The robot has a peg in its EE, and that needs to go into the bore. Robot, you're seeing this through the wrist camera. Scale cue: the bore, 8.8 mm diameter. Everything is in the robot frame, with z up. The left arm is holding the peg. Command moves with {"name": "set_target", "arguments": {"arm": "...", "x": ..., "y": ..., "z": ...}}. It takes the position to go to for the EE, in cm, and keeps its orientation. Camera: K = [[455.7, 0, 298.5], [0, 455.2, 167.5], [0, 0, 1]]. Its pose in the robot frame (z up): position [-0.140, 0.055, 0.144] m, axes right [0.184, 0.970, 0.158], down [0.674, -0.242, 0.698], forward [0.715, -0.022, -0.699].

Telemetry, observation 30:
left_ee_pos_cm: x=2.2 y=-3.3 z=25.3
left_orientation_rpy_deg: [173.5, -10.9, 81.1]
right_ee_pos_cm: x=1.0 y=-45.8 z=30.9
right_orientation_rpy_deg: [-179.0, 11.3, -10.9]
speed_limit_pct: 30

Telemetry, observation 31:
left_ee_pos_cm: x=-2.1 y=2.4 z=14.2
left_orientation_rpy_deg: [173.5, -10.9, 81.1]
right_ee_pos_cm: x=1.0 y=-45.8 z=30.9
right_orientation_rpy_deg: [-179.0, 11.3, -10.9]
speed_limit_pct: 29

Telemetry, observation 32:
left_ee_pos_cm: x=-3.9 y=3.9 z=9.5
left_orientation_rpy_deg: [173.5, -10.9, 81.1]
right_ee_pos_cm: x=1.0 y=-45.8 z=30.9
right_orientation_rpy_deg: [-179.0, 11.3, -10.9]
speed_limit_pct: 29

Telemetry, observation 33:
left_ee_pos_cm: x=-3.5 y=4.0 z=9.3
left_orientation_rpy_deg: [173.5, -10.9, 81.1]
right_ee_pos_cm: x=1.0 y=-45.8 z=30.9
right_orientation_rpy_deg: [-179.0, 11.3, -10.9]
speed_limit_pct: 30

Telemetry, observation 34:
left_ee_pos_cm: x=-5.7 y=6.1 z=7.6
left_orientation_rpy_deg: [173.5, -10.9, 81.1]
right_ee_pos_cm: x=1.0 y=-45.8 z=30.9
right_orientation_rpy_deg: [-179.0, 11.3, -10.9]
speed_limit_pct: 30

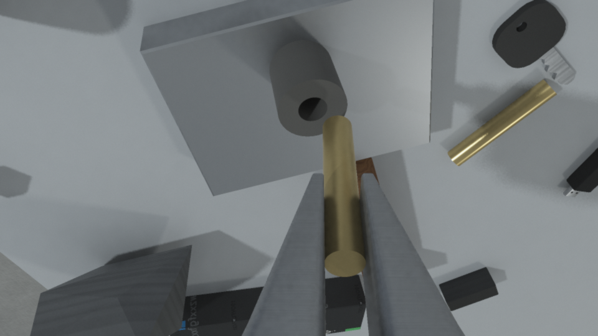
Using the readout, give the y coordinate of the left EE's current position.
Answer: 6.1 cm
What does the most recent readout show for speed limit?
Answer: 30%
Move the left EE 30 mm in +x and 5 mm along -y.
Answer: {"name": "set_target", "arguments": {"arm": "left", "x": -2.7, "y": 5.6, "z": 7.6}}
